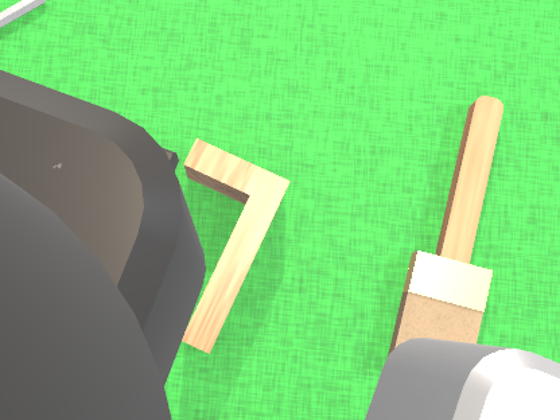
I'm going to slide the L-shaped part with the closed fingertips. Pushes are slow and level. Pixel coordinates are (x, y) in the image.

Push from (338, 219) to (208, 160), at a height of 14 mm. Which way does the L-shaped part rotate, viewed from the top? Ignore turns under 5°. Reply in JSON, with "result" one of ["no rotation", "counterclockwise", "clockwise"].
{"result": "counterclockwise"}
